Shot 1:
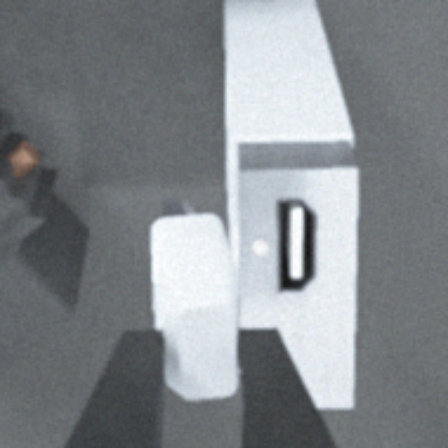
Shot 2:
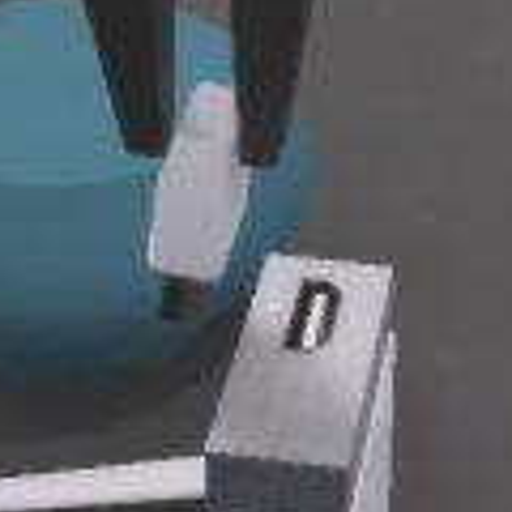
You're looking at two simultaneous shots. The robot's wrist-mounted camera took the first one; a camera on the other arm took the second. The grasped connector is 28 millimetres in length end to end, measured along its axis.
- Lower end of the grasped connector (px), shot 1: (179, 241)
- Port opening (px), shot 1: (297, 246)
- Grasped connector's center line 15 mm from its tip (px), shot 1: (193, 296)
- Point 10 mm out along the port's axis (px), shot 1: (302, 282)
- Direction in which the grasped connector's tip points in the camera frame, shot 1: [-0.13, -0.30, 0.94]
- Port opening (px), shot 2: (314, 315)
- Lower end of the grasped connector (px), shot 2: (188, 292)
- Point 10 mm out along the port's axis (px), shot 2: (315, 251)
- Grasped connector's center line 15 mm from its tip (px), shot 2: (201, 199)
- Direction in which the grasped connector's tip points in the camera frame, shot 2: [-0.14, 0.88, 0.45]
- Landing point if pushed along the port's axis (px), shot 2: (188, 294)
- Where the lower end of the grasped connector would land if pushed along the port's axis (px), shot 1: (179, 240)

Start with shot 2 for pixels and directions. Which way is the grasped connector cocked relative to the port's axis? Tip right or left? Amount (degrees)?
7.9° left

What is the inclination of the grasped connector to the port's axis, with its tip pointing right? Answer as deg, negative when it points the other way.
-7.9

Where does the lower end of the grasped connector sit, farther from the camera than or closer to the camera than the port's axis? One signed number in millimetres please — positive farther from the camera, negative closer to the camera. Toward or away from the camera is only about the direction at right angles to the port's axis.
+4.7

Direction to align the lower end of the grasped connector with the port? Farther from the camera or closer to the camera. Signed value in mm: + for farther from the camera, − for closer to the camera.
-4.7
